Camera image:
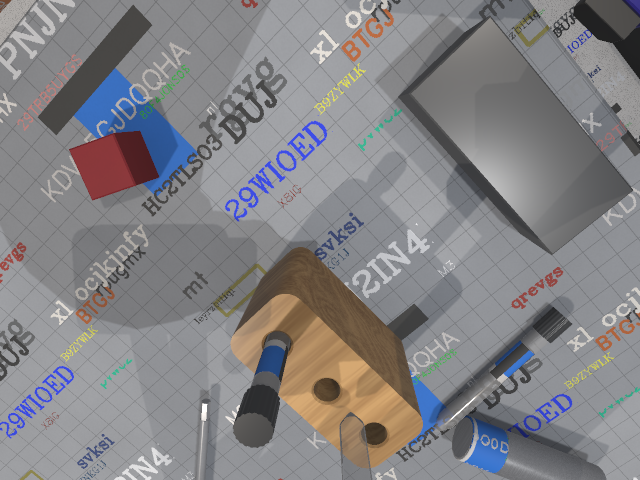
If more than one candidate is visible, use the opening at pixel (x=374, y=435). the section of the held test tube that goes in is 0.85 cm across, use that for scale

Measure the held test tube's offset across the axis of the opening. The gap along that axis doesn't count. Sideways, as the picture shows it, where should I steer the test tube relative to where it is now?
Further right

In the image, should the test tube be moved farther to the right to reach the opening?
Yes

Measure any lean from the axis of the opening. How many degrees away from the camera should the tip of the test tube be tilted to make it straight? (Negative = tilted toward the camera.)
-3.6°

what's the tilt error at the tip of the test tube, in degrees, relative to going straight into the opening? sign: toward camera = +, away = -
-3.6°

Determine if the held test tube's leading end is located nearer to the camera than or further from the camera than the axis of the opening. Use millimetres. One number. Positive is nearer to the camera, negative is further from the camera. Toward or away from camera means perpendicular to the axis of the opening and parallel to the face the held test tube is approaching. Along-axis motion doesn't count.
13.8

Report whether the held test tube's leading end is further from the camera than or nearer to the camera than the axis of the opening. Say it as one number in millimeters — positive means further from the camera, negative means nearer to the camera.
-13.8
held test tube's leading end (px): [350, 414]
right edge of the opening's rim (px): [387, 434]
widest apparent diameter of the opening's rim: 26 px
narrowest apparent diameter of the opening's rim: 22 px
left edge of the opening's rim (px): [361, 435]
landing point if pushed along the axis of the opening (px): [350, 403]
